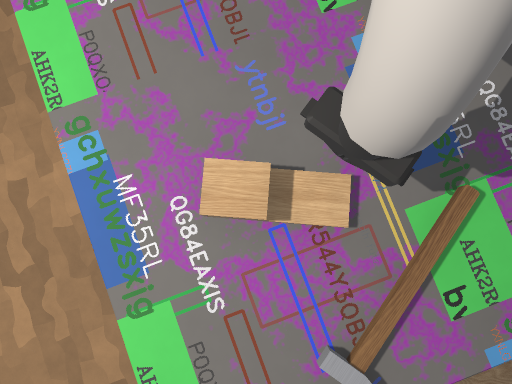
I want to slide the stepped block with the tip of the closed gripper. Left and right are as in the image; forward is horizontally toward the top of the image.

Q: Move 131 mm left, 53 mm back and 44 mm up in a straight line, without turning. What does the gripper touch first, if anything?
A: The stepped block
